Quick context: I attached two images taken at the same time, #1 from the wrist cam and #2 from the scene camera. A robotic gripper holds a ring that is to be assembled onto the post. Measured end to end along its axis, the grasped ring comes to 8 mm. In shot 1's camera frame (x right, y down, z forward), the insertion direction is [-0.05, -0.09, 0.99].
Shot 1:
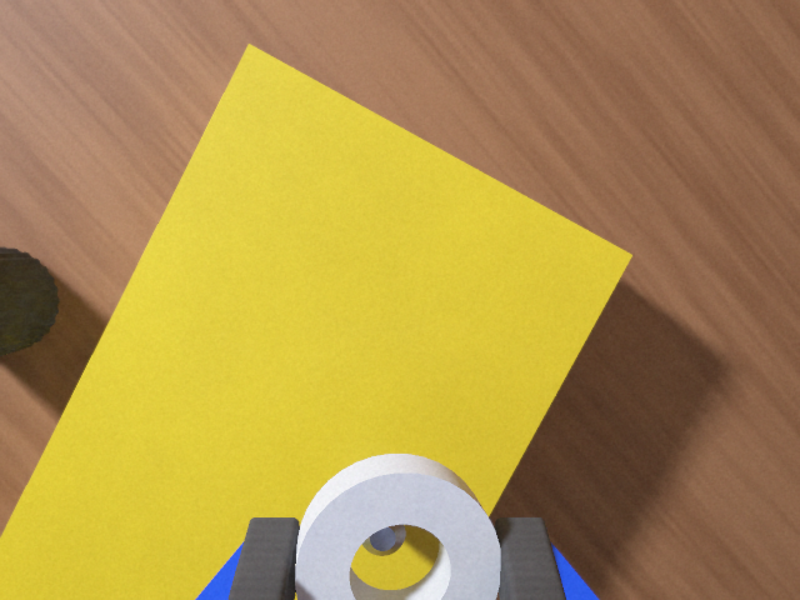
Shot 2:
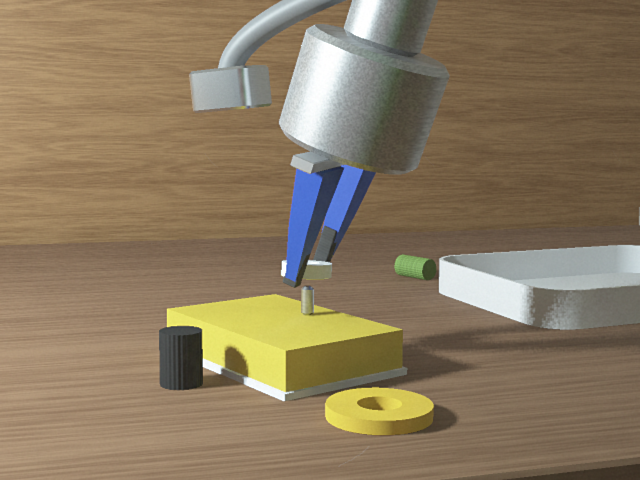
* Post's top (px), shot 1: [382, 538]
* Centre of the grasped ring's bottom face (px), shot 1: [393, 545]
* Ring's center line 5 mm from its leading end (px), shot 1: [397, 563]
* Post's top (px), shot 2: [307, 286]
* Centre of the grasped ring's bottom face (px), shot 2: [306, 276]
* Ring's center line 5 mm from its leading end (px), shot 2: [306, 267]
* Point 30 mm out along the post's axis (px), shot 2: [307, 232]
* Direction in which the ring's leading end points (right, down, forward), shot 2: [-0.05, 1.00, 0.07]
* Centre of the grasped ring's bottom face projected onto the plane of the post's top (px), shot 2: [306, 285]
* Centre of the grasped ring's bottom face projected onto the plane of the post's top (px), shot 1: [392, 529]

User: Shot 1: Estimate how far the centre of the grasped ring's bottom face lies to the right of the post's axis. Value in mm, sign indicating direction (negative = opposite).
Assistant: 1.5

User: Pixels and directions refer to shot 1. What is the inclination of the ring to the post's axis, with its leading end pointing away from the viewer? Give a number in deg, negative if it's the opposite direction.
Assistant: -1

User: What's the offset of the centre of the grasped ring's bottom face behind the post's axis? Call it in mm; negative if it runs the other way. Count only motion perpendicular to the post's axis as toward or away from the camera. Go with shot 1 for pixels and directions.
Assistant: -1.3

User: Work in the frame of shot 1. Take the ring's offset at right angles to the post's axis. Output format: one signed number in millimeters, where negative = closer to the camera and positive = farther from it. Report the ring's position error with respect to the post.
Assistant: -1.3

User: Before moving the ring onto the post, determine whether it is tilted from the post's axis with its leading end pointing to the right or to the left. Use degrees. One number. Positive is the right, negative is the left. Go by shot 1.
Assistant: -4

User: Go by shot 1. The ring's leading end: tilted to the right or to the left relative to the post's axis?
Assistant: Left

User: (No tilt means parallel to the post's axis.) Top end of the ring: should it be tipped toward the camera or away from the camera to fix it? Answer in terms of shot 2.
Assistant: toward

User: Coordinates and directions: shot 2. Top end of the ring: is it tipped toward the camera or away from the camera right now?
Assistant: away
